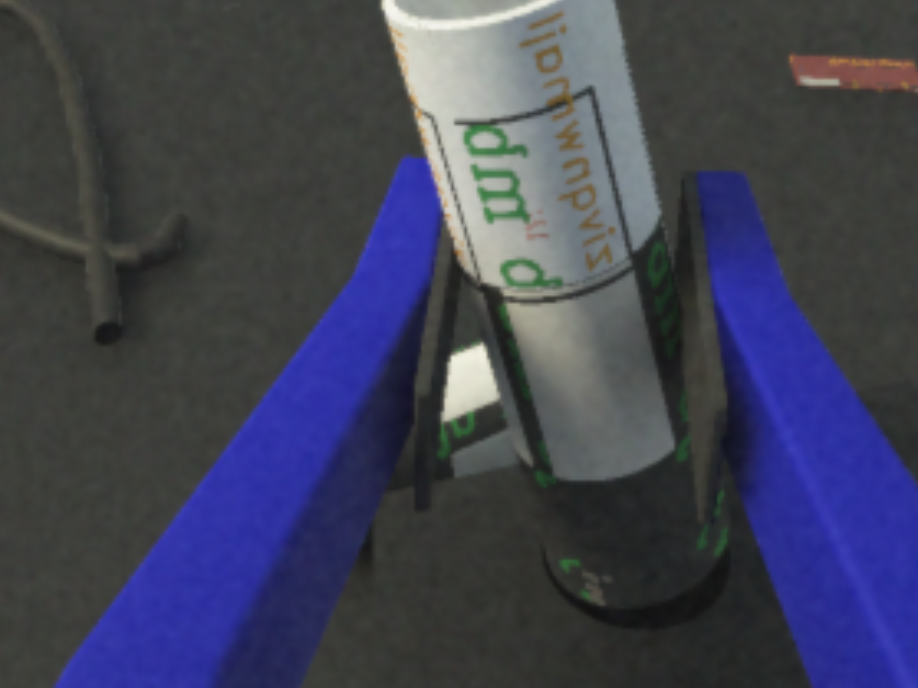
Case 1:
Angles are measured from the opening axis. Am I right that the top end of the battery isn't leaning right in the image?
Yes
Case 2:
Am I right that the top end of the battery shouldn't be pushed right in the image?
No
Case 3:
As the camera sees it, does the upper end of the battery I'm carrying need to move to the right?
Yes
